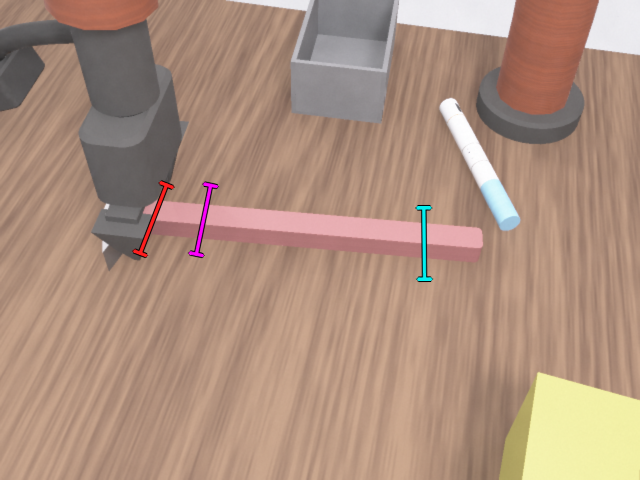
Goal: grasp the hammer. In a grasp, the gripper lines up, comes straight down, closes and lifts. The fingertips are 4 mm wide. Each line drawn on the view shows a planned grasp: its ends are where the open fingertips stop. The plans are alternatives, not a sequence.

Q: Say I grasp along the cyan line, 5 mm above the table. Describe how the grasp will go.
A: It swings in the fingers, since they grip too far from its center of mass.

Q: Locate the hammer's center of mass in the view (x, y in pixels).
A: (155, 212)

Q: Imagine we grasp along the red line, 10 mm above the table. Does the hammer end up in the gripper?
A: Yes
